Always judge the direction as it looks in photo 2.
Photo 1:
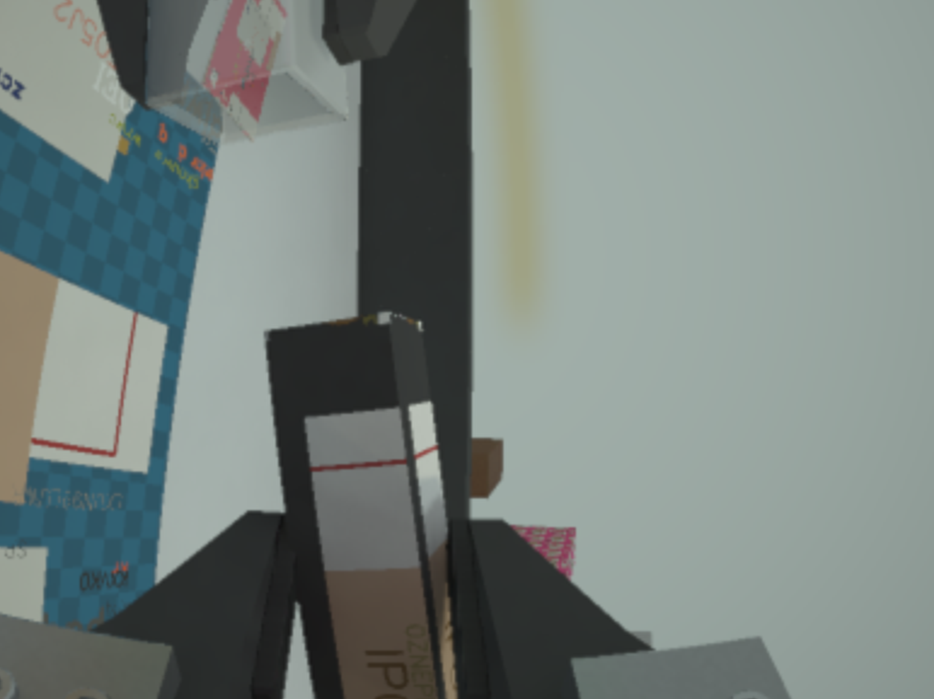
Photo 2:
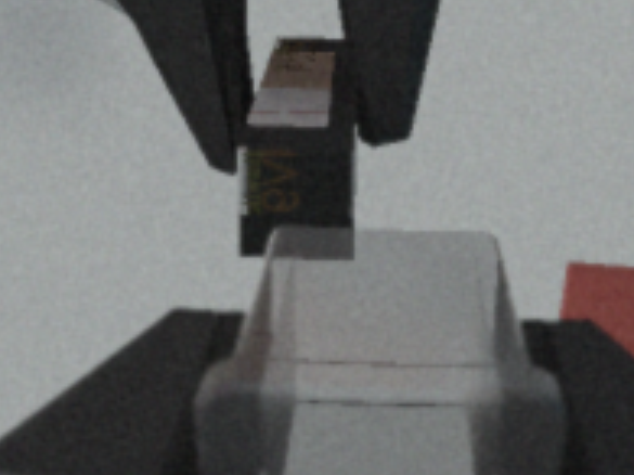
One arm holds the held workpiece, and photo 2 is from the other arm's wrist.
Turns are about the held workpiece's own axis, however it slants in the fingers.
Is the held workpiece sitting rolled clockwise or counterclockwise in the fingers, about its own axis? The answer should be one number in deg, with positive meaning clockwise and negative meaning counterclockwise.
17.2
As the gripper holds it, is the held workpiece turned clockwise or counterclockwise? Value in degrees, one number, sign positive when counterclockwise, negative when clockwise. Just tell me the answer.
-17.2
